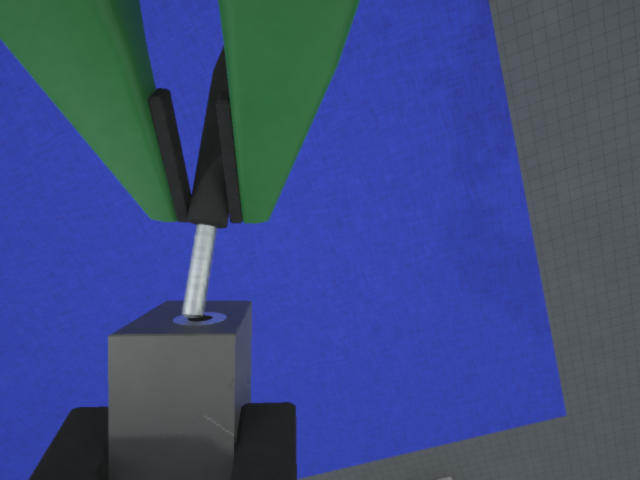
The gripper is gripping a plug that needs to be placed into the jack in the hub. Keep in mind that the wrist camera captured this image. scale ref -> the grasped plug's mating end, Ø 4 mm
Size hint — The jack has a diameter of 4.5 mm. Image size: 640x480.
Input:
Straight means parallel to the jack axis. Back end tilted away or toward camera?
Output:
away
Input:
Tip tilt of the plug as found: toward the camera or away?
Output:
As found, the tip is tilted 10° toward the camera.
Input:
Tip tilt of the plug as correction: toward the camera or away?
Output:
As correction, the tip should be tilted 10° away from the camera.
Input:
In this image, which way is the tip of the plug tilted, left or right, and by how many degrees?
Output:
Left, 8 degrees
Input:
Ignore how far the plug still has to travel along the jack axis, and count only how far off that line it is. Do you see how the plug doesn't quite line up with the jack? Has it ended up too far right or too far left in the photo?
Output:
It's ended up too far left.
